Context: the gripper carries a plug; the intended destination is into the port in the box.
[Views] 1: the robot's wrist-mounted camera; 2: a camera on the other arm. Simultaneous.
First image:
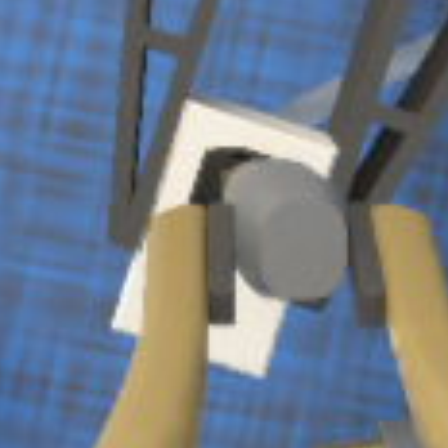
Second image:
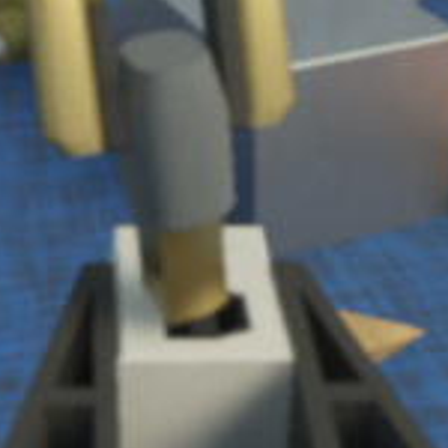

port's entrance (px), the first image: (235, 191)
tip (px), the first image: (255, 197)
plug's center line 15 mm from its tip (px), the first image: (277, 221)
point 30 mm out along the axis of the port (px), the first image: (239, 247)
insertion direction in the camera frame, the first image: [0.01, 0.02, 1.00]
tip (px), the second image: (187, 297)
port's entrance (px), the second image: (205, 312)
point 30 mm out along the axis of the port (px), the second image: (217, 53)
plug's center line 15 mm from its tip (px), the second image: (175, 176)
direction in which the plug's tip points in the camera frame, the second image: [0.09, 0.88, 0.47]
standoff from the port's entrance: 0.0023 m
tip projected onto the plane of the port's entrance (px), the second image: (186, 315)
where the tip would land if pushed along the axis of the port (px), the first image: (254, 194)

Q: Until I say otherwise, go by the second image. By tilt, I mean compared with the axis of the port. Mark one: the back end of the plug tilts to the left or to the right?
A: left

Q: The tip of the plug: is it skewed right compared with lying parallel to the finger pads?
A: yes

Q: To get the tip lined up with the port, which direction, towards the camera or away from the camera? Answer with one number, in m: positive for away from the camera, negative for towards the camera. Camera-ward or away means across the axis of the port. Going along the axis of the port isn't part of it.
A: 0.0007

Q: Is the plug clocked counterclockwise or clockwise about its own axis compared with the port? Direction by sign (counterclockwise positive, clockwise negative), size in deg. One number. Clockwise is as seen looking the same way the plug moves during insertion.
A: 18

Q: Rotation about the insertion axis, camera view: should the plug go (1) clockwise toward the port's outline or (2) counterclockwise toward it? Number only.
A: 1

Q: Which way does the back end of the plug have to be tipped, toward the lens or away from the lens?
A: Away from the lens

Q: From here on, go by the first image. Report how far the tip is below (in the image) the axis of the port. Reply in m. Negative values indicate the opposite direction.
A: 0.0002
